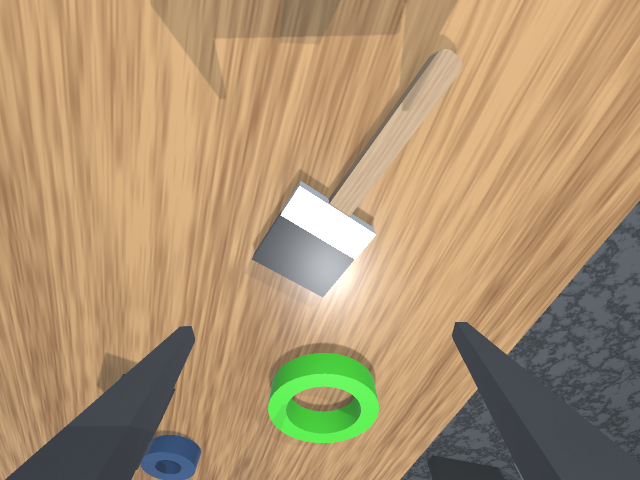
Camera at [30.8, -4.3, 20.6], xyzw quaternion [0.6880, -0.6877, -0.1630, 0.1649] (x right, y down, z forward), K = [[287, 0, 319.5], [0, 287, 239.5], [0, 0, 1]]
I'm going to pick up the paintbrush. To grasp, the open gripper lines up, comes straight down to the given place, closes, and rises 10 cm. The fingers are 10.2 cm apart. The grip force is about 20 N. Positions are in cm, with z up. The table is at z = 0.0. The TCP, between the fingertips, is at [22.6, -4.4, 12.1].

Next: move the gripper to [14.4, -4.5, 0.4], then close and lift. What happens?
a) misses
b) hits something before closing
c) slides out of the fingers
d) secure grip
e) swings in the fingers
a

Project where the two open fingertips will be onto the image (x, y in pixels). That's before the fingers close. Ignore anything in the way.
[263, 304] and [379, 302]

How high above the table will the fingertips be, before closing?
0.4 cm
